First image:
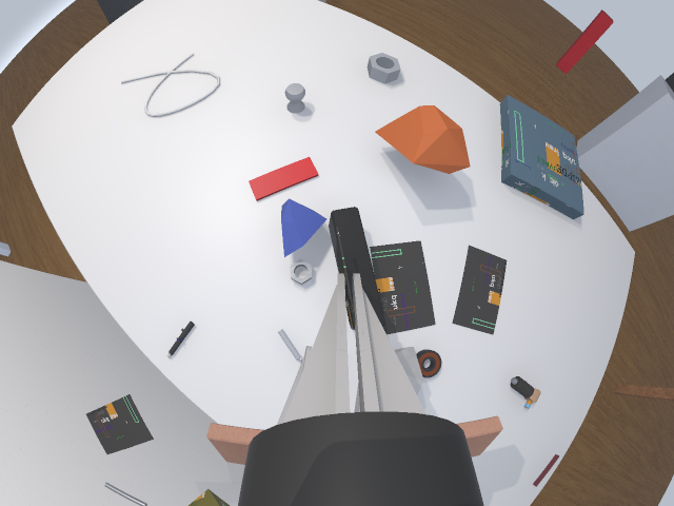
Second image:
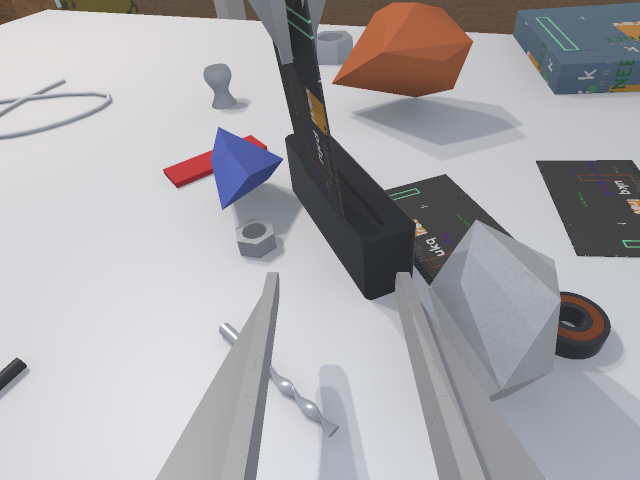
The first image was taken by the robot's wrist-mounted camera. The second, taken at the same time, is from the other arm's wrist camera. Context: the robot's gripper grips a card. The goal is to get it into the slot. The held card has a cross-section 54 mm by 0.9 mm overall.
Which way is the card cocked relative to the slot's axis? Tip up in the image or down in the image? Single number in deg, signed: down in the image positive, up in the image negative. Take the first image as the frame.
-1
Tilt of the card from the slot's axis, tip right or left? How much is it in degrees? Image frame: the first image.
Right, 5 deg
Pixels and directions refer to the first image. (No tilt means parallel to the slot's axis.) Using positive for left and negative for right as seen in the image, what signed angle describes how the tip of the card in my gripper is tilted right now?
-5°
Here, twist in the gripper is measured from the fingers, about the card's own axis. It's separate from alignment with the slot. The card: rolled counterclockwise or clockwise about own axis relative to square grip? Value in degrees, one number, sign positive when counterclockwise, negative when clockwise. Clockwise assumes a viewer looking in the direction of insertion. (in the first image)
11
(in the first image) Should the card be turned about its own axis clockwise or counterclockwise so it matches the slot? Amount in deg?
Counterclockwise, 1 deg
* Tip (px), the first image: (343, 289)
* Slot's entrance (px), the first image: (361, 290)
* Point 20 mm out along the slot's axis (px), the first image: (366, 287)
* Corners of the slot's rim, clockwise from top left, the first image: (352, 257), (355, 257), (370, 322), (367, 323)
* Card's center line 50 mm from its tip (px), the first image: (345, 284)
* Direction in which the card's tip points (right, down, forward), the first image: [0.00, 0.20, 0.98]
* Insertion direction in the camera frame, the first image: [-0.09, 0.21, 0.97]
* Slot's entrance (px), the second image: (355, 192)
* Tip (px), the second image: (321, 191)
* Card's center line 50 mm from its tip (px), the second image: (299, 86)
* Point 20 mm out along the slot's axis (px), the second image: (353, 154)
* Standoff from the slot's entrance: 3.6 mm
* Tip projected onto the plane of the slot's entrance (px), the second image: (322, 198)
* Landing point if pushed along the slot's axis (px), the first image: (342, 290)
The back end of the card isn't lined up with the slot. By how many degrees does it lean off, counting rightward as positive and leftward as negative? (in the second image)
-5°
